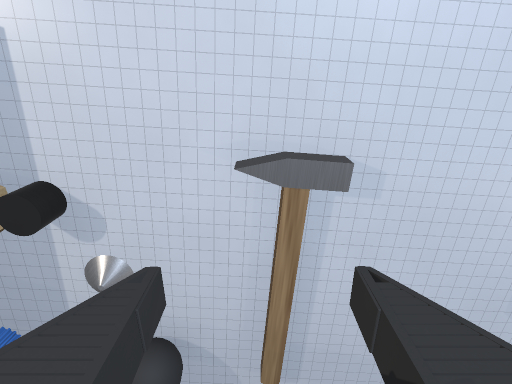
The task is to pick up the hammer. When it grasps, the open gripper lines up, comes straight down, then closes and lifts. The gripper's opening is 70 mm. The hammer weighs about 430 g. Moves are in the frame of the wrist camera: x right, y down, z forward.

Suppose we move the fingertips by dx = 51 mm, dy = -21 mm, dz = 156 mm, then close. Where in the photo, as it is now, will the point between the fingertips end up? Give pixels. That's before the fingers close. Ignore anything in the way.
[311, 206]

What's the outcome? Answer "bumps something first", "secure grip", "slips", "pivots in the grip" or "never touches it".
secure grip

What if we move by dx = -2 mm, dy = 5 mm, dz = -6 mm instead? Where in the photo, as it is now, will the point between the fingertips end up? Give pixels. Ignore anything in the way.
[252, 306]

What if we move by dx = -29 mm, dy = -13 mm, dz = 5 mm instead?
[183, 247]

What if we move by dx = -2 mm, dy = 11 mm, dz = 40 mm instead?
[253, 280]

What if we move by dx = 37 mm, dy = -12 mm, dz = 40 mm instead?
[328, 237]
